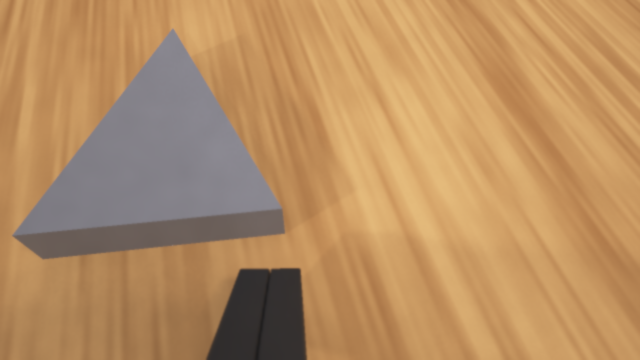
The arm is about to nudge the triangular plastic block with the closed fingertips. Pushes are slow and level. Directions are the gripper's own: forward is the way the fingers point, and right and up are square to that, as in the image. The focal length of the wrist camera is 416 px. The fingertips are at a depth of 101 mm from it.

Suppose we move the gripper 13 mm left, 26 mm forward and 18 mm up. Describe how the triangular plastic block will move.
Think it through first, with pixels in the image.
The push goes from (271, 303) to (229, 193).
In the image, it goes mostly up.
The center of mass is at (167, 156). Projected to the push's height, it's at (165, 152).
The push's line passes right of the center of mass.
Pushing up, right of the center of mass, turns it counterclockwise.
Answer: It slides, and turns counterclockwise by about 5° (seen from above).
